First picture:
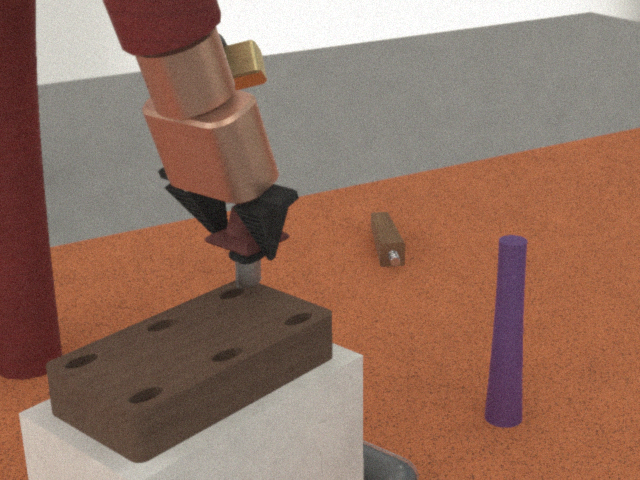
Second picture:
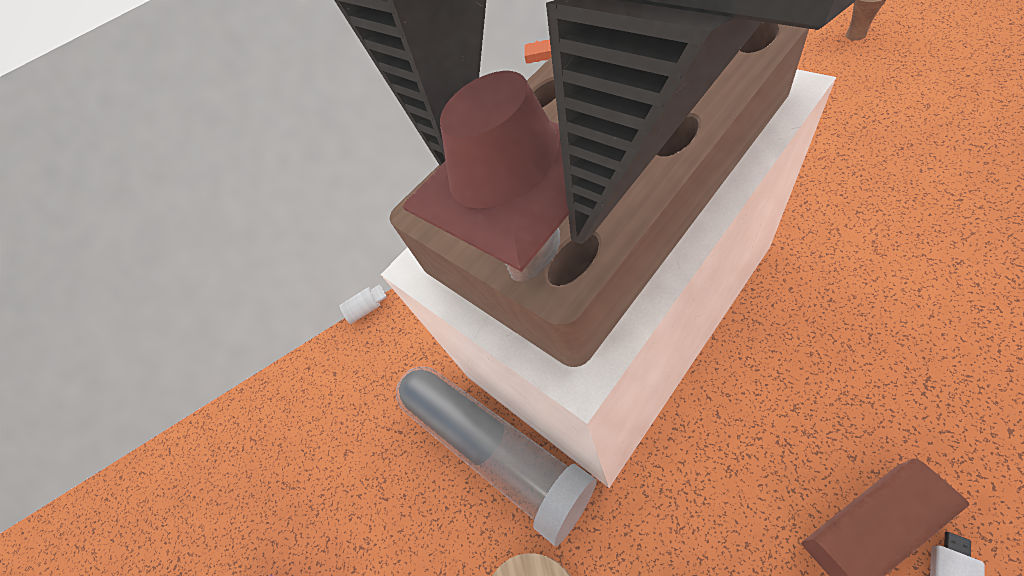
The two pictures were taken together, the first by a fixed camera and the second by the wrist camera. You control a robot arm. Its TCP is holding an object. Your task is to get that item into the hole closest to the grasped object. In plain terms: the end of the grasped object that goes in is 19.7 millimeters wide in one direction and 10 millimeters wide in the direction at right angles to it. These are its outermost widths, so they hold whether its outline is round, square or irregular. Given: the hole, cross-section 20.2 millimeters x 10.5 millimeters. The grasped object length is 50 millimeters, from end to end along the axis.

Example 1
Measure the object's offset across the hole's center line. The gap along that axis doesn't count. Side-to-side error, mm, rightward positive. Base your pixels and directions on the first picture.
9.9 mm

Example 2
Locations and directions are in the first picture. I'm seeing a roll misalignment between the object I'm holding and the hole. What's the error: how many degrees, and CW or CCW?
2° CCW

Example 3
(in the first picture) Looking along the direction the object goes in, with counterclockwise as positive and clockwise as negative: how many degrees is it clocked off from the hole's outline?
2°
